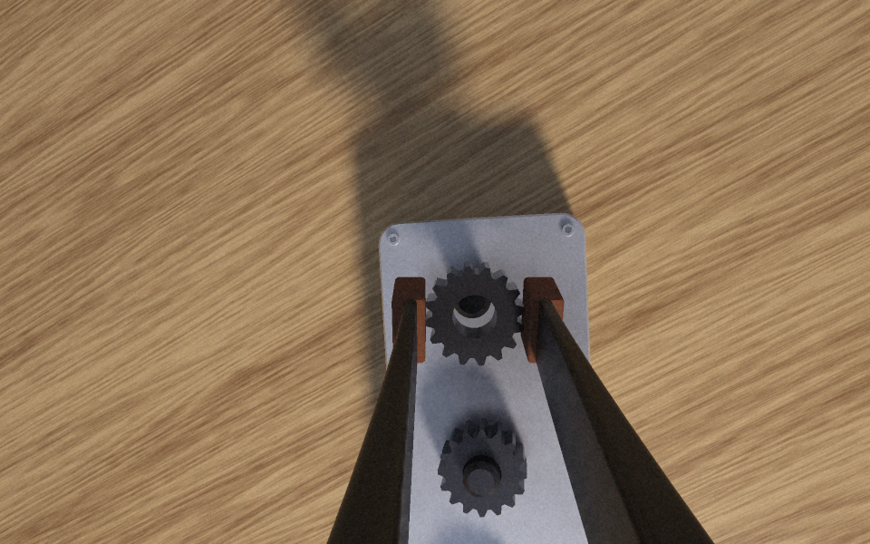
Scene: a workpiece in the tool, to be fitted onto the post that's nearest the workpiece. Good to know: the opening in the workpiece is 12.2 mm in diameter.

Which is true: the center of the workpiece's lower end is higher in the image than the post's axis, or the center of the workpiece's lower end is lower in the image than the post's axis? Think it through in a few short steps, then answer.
Leading end at [473, 307], post at [471, 300]
Gap along the axis ≈ 1.6 mm
Pushed straight on, it lands at [474, 306]
Its miss has a component of 6.8 px down in the image
Scale that way ≈ 3.34 px/mm
Offset = 6.8 / 3.34 = 2.0 mm
Final answer: lower
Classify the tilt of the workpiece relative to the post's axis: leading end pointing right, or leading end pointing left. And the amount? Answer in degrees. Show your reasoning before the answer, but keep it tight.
Leading end at [473, 307]
10 mm back along its center line: [474, 314]
If it were straight, that would be at [471, 312]
The difference has a component of 3.0 px right
At about 3.58 px/mm, that's 3.0 / 3.58 = 0.8 mm
Its back end leans asin(0.8 / 10) = 5° that way, so its leading end points left
Final answer: left, 5°
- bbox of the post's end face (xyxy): [457, 286, 484, 313]
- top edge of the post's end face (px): [471, 286]
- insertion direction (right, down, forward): [0.13, -0.08, 0.99]
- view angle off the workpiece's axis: 12°
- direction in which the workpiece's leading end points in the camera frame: [0.05, -0.14, 0.99]
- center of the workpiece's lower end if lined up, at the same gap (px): [471, 300]
